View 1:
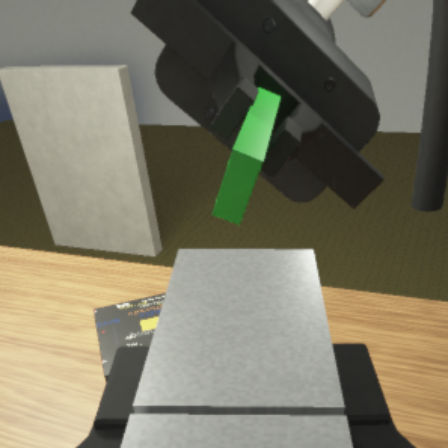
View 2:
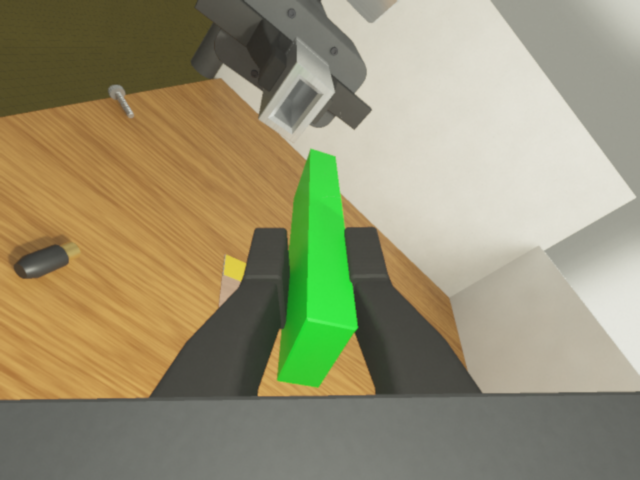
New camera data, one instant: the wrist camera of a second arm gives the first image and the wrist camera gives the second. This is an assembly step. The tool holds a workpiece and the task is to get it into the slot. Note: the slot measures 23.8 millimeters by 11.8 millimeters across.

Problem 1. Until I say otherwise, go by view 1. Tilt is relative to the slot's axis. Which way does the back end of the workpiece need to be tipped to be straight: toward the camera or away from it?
The back end needs to be tipped away from the camera.
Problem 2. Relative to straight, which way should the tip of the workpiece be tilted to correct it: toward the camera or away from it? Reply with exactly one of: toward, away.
toward
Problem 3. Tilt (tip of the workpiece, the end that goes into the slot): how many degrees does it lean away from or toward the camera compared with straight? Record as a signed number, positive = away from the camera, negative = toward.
4°
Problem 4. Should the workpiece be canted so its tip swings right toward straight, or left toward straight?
Right
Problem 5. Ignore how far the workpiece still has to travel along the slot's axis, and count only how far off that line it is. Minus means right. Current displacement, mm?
4.8 mm
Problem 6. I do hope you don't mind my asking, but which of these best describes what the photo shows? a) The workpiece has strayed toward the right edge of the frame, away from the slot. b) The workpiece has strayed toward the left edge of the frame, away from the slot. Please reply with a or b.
b
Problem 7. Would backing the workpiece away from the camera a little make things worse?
No
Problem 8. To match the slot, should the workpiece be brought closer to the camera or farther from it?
Farther
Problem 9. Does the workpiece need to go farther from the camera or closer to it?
Farther from the camera, by 4.6 mm.
